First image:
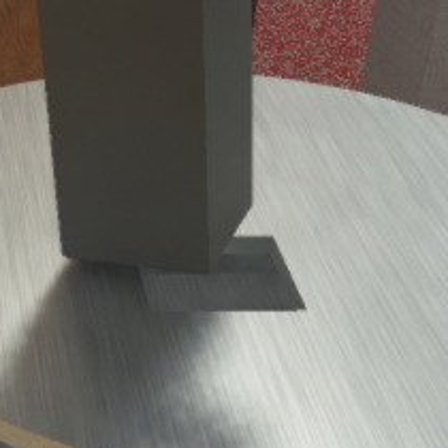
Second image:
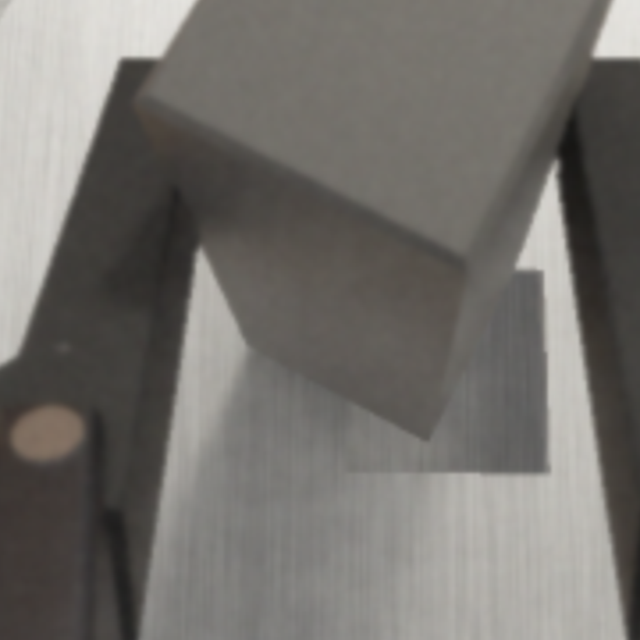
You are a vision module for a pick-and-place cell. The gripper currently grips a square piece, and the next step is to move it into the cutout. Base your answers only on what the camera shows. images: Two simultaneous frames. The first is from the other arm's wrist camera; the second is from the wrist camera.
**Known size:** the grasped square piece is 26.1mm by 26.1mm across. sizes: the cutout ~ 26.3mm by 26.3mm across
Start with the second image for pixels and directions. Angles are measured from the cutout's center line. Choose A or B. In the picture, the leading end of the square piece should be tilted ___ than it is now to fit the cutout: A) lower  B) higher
B

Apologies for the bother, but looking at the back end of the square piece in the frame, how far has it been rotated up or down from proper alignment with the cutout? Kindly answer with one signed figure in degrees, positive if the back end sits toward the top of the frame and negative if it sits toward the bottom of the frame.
+2°

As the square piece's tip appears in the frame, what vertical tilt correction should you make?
Tip tilted up

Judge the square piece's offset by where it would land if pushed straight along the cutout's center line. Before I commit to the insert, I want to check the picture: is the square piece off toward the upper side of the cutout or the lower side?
It's off toward the upper side in the picture.

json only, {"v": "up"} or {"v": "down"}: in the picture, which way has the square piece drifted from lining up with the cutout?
{"v": "up"}

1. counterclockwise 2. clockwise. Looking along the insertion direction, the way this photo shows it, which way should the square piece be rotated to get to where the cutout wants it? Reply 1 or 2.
1

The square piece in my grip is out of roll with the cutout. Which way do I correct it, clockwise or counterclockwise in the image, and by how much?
Counterclockwise, by 28°.

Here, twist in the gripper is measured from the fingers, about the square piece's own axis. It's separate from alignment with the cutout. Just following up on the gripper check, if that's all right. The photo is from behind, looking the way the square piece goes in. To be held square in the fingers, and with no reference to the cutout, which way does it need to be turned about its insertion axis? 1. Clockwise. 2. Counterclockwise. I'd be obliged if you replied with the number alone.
2

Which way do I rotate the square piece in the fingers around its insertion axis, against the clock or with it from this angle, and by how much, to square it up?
Against the clock, 28°

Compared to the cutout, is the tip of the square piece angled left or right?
Right.

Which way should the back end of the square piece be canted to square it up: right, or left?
It should be canted right.

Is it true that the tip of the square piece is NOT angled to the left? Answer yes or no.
yes

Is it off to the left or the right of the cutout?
left
